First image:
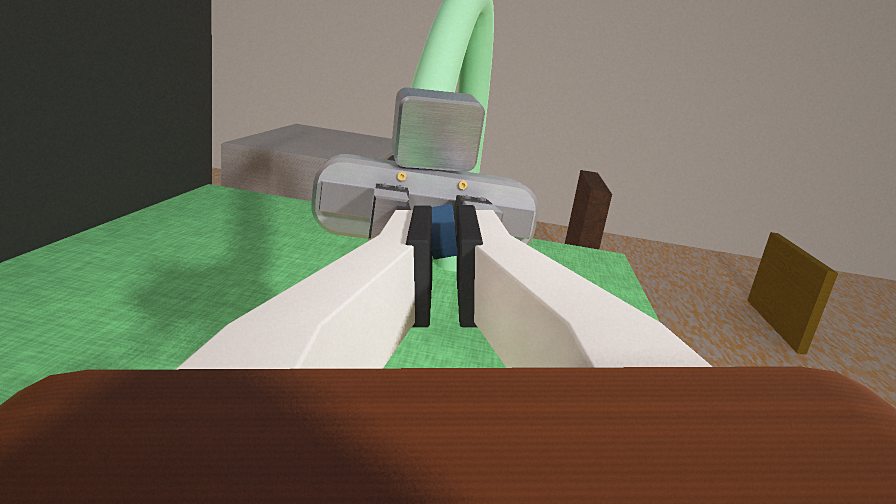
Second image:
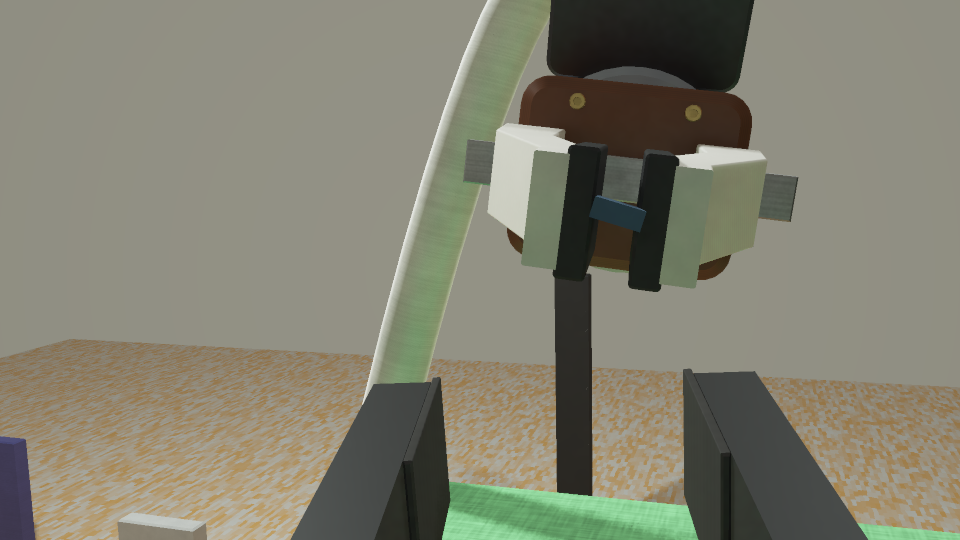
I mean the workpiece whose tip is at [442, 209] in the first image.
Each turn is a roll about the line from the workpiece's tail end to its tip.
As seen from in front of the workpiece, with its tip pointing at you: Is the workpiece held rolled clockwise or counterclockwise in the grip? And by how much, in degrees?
clockwise, 10°
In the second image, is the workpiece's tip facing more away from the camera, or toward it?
toward
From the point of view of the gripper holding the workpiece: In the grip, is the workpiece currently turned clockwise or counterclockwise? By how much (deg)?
counterclockwise, 10°
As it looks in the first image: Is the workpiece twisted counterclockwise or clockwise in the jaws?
counterclockwise
